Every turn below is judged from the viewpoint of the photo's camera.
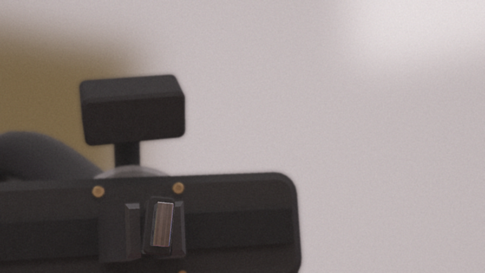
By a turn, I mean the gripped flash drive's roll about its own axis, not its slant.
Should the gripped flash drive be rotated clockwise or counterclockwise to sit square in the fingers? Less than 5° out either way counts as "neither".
Counterclockwise
